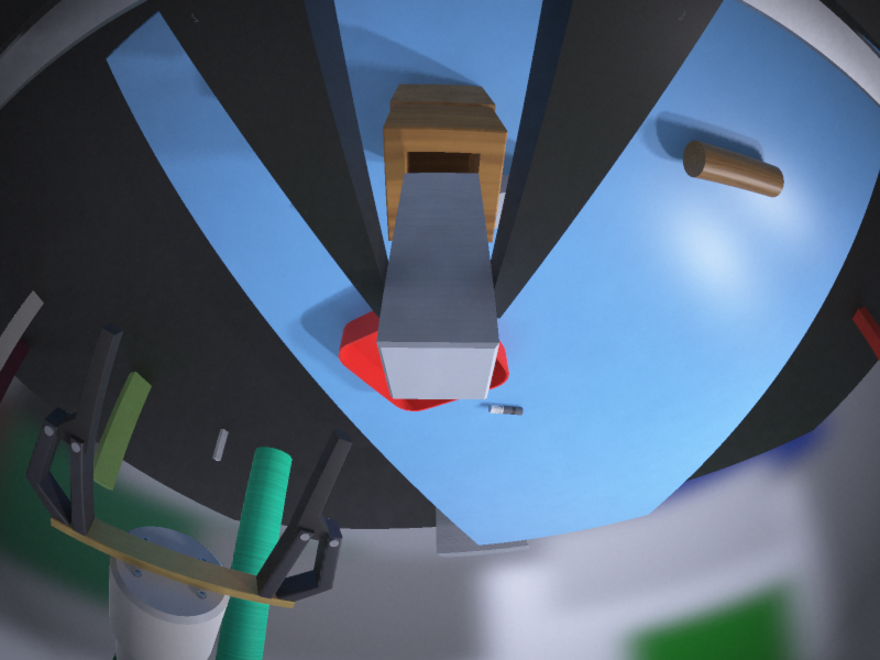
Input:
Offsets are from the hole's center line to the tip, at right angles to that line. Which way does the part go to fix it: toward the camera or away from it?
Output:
Away from the camera, 1.7 mm.

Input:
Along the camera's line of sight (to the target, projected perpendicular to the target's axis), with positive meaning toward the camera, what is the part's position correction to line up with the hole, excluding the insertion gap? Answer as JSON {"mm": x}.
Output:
{"mm": -1.7}

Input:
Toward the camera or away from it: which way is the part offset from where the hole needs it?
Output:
Toward

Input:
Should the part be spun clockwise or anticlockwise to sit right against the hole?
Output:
clockwise

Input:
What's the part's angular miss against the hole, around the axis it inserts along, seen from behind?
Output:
2 degrees counterclockwise

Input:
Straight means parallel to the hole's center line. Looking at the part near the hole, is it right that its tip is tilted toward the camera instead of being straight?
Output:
Yes

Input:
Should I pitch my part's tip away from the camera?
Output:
Yes.

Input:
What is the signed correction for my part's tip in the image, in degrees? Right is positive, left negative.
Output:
-2°

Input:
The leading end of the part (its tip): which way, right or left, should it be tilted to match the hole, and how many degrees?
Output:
Left, 2°
